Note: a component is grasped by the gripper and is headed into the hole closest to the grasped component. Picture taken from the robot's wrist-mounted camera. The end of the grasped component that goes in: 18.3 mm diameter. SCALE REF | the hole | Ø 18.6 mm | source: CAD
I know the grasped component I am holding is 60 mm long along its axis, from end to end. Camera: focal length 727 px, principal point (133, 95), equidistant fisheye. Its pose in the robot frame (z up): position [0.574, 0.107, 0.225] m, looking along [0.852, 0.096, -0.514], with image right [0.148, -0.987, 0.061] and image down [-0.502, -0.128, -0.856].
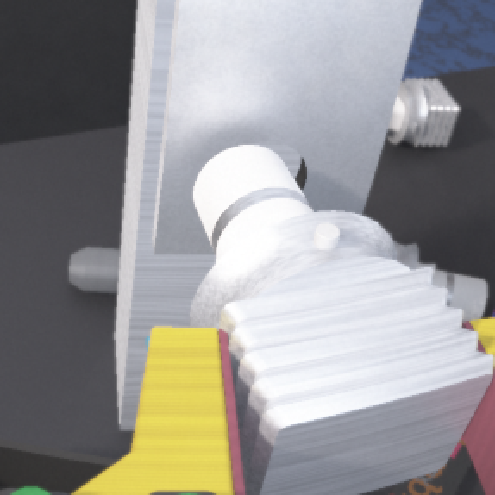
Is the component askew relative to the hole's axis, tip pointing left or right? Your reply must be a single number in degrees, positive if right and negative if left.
-7

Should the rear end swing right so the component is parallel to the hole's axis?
no

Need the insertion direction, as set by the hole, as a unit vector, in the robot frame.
[0.98, 0.20, 0.00]

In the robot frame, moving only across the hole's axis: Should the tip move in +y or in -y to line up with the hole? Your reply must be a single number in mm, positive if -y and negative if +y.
5.5

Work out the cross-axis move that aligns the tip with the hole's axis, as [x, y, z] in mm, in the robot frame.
[1.1, -5.5, -2.9]

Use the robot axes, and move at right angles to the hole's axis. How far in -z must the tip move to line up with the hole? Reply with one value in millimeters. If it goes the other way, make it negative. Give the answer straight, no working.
2.9

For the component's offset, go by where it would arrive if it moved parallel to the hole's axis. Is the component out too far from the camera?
No

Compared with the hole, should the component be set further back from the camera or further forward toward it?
Further back

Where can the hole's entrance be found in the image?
(261, 180)

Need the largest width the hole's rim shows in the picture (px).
95 px

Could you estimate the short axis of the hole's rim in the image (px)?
72 px

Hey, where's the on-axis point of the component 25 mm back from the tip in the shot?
(284, 274)

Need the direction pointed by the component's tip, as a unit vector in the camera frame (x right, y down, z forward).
[-0.18, -0.48, 0.86]

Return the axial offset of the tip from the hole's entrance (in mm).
4.8 mm

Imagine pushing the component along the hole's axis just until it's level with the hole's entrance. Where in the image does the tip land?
(235, 168)

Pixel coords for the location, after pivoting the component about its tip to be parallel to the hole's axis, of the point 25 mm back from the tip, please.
(265, 280)
